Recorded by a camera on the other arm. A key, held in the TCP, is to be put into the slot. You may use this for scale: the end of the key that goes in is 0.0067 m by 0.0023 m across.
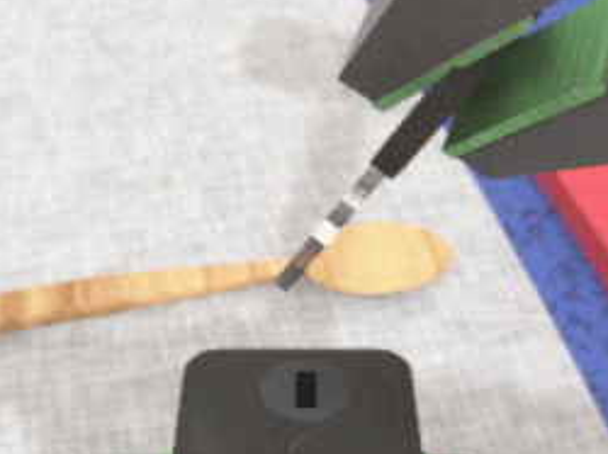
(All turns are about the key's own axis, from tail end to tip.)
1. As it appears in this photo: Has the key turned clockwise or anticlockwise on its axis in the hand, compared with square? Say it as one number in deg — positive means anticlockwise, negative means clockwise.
-20

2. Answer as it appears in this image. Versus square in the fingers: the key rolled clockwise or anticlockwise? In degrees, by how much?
20° clockwise
